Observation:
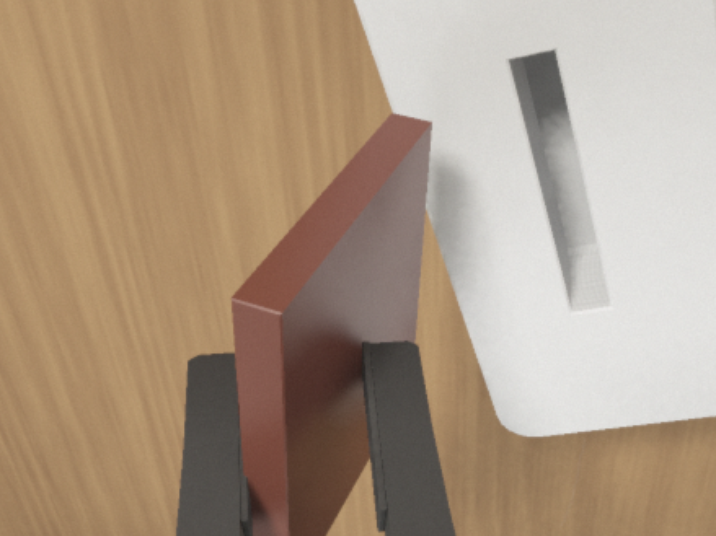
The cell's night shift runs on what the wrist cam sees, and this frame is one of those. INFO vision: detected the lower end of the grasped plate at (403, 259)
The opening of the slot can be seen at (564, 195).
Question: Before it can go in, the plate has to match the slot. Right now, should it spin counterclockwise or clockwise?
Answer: counterclockwise
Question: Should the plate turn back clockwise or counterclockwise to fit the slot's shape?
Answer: counterclockwise
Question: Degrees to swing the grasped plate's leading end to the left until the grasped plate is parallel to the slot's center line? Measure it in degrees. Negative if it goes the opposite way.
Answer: 16
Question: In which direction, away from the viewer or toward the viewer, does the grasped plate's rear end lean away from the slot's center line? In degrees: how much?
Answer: toward, 4°
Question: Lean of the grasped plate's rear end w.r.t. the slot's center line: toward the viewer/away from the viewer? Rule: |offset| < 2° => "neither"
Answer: toward
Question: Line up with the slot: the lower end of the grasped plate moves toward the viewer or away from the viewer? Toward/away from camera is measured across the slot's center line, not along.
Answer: toward
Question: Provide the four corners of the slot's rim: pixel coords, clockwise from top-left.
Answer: (508, 61), (555, 51), (611, 307), (572, 313)
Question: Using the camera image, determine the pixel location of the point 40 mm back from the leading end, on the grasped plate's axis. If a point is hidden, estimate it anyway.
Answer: (275, 450)
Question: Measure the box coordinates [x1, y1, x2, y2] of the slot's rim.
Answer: [508, 51, 611, 313]
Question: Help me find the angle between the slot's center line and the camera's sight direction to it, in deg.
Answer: 36°
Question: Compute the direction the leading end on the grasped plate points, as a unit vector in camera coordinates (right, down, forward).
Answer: [0.38, -0.55, 0.74]
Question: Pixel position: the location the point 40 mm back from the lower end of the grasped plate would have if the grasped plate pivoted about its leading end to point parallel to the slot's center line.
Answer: (370, 484)
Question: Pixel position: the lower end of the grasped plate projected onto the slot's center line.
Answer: (567, 245)
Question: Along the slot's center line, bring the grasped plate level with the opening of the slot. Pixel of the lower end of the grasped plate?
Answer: (410, 211)
